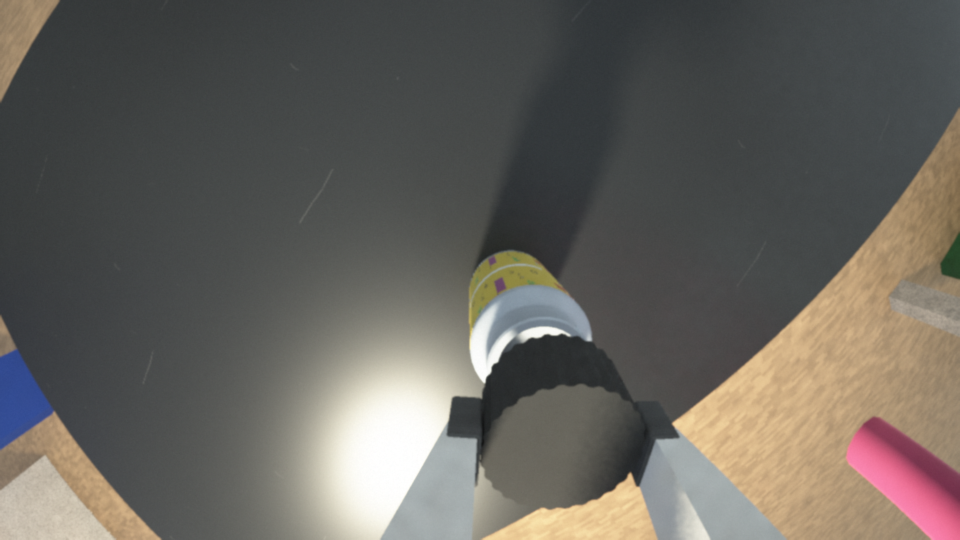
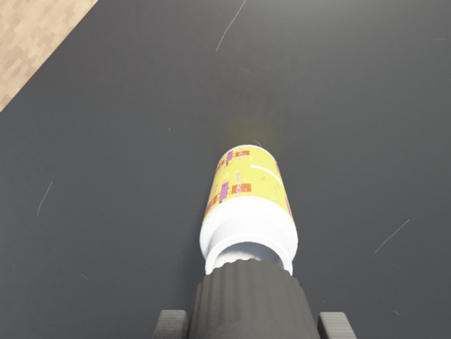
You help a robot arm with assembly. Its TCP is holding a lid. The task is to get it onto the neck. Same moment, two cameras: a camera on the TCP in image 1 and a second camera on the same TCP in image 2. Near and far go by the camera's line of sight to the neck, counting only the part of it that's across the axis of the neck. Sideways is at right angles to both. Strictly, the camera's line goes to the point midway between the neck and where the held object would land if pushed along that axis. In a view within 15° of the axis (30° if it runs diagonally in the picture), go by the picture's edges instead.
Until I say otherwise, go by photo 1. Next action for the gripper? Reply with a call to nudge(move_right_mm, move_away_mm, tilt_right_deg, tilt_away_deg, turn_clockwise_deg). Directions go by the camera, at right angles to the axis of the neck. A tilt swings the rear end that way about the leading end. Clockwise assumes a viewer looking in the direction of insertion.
nudge(0.0, 0.0, 5, -3, 0)
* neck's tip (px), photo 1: (541, 368)
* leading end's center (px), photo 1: (551, 395)
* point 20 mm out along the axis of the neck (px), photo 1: (551, 395)
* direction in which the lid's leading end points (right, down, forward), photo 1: [0.02, -0.28, 0.96]
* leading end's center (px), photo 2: (248, 308)
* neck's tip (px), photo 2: (248, 271)
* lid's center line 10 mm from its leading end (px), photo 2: (250, 329)
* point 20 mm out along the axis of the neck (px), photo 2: (248, 308)
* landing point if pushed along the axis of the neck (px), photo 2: (248, 271)
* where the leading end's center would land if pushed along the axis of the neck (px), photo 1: (541, 368)
